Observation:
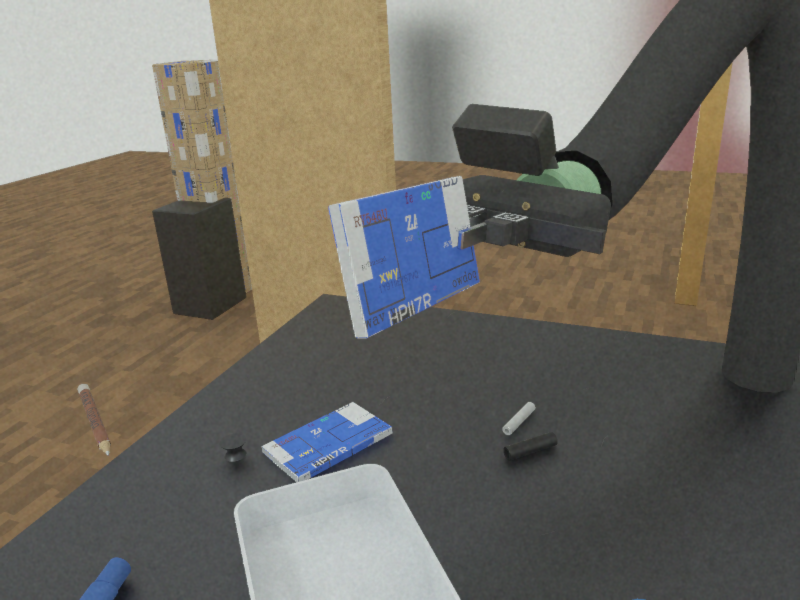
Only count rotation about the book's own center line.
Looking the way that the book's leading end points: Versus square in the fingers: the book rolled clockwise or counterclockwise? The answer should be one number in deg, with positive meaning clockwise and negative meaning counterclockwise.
17

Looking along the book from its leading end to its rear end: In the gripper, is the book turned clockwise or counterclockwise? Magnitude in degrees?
Counterclockwise, 17°

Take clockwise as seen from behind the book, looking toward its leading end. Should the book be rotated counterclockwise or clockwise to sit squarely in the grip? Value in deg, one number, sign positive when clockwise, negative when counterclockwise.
-17
